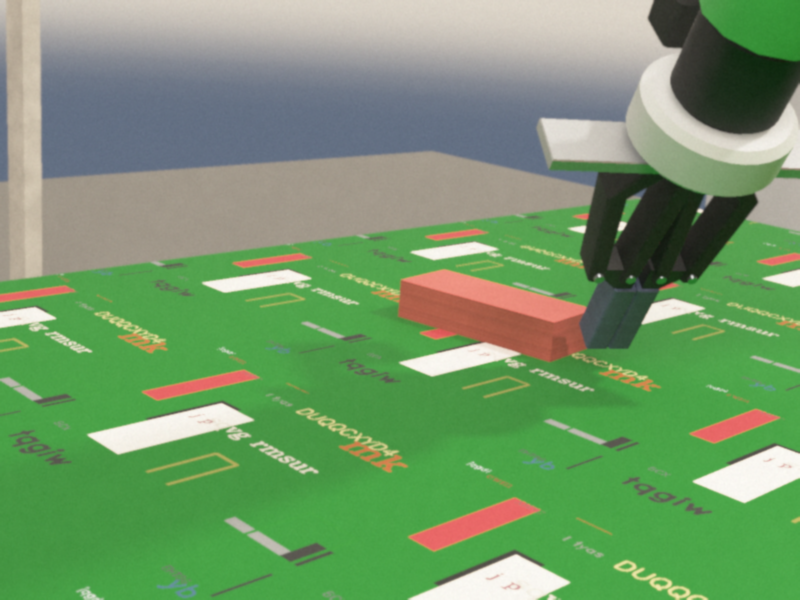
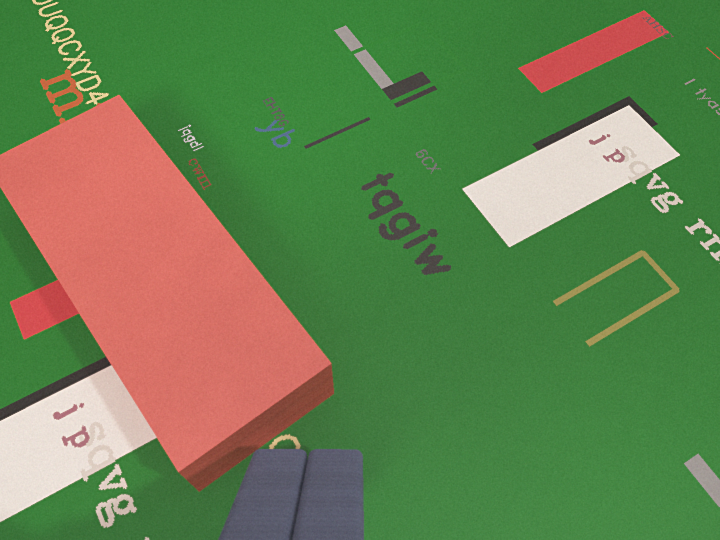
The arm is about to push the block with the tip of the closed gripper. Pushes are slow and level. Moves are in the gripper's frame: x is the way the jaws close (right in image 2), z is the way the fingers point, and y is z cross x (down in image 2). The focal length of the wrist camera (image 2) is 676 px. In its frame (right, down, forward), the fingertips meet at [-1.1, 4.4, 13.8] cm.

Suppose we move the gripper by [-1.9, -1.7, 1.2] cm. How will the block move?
It slides along with almost no turn.

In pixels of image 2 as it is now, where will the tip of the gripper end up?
[226, 390]
